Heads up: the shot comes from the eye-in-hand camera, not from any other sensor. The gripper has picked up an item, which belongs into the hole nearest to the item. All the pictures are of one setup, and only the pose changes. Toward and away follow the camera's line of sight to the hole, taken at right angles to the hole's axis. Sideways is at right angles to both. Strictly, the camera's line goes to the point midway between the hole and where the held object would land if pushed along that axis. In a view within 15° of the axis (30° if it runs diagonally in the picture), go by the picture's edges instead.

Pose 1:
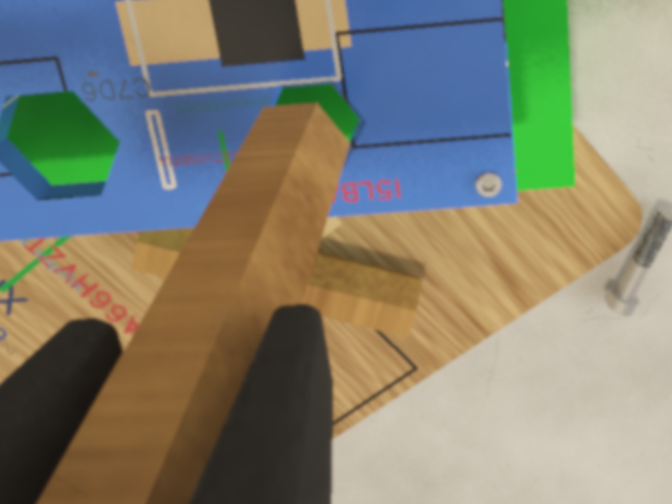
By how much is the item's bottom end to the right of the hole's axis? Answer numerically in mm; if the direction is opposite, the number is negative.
-1
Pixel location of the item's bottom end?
(297, 146)
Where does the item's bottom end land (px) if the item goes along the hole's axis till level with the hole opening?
(310, 113)

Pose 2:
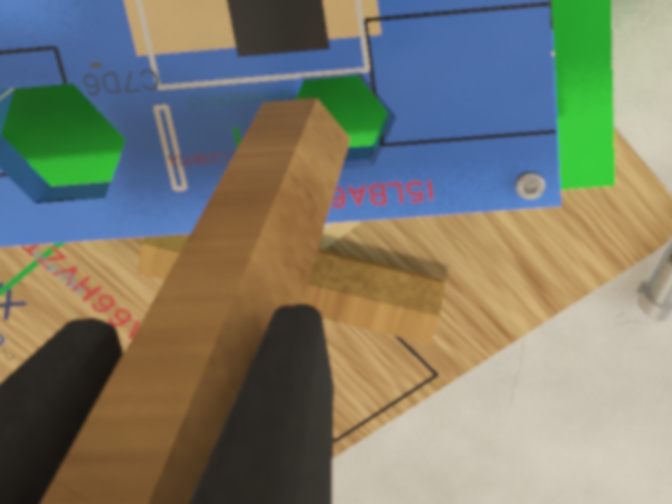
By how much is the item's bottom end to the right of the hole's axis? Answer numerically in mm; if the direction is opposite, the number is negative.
-5
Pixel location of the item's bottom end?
(297, 142)
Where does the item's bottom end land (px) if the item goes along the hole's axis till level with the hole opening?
(299, 137)
